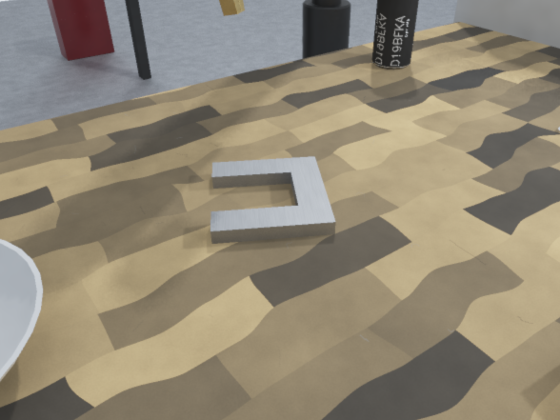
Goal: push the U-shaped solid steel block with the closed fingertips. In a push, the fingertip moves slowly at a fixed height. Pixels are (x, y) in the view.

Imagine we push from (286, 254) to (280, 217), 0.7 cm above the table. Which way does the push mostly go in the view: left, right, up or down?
up

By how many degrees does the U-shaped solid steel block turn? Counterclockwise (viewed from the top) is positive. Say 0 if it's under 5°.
0
